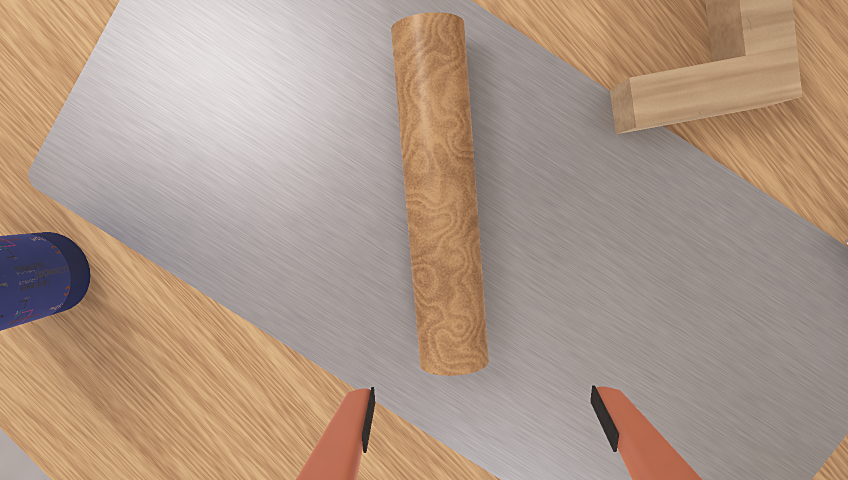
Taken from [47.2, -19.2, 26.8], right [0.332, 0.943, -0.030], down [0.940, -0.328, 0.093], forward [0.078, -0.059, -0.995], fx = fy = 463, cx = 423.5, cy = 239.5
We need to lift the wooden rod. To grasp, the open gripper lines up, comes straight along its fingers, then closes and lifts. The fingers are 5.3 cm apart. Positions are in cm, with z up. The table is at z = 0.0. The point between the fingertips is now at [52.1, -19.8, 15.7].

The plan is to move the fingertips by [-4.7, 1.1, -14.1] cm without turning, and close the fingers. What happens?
It's held firmly, and lifts cleanly.
